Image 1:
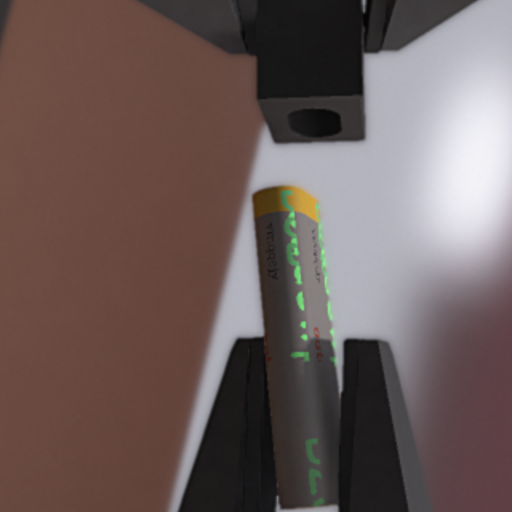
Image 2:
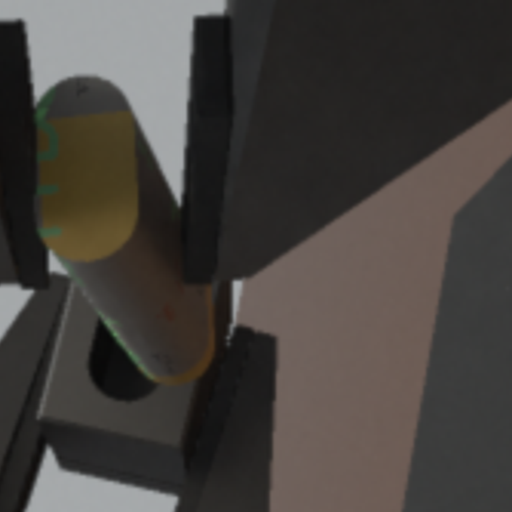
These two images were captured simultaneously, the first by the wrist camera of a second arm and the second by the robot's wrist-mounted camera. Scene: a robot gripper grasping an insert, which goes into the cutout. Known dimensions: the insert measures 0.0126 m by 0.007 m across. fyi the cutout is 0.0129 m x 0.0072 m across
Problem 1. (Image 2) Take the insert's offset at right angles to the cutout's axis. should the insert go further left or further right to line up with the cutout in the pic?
further left
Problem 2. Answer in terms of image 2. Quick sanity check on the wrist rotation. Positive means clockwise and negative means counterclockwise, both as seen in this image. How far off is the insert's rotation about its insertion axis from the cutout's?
-17°
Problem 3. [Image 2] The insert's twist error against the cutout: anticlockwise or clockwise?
The twist error is anticlockwise.
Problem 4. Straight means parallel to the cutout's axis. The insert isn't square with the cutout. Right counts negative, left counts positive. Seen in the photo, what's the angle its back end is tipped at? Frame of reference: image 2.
7°
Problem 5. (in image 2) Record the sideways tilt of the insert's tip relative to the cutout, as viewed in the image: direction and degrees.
Right, 7°
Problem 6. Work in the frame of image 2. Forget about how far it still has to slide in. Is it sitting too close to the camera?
Yes
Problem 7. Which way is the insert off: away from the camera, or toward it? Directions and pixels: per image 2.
toward
